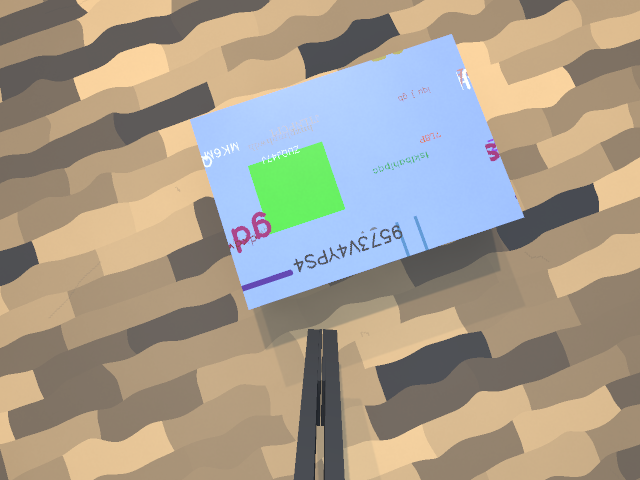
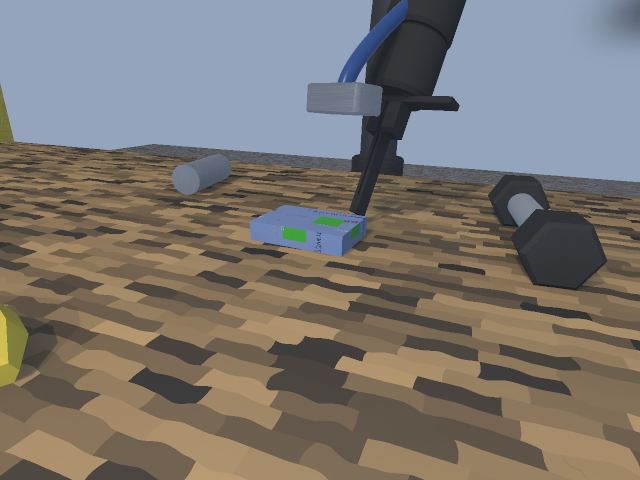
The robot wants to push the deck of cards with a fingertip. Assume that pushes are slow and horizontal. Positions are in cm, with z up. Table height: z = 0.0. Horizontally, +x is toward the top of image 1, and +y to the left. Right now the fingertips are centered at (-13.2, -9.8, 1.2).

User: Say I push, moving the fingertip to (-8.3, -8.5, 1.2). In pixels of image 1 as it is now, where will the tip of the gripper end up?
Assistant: (280, 191)

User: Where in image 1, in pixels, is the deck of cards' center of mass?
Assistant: (350, 175)

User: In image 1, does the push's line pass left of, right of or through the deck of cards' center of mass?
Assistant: Left of it

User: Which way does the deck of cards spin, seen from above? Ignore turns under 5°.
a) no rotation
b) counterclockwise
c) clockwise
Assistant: c
